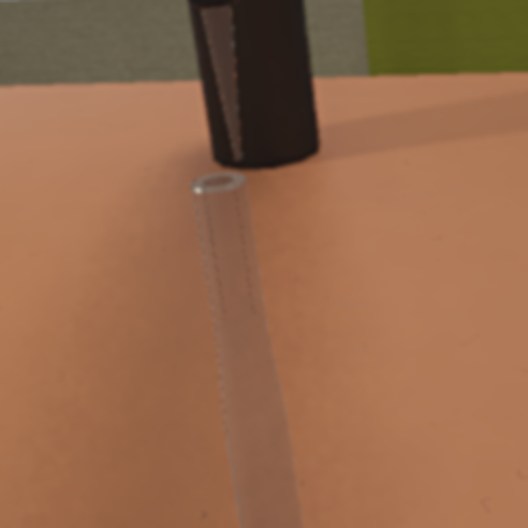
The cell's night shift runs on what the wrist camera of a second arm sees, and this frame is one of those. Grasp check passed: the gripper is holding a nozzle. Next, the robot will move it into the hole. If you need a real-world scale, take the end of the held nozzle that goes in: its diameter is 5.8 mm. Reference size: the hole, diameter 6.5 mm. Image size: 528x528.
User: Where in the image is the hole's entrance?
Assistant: (218, 181)
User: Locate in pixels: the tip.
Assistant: (238, 159)
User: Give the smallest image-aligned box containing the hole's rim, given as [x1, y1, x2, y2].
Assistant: [202, 175, 233, 186]
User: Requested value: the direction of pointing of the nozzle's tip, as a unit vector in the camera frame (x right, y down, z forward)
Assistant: [0.08, 0.91, 0.41]
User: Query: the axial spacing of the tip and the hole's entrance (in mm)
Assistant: 6.5 mm
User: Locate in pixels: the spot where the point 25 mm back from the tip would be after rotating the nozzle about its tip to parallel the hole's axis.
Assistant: (220, 36)
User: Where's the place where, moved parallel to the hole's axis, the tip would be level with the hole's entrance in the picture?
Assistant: (242, 189)
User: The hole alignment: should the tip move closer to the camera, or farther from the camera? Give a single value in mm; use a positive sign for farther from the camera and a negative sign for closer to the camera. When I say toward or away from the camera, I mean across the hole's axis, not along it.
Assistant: +7.1
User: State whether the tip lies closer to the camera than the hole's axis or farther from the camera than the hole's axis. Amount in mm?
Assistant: closer, 7.1 mm
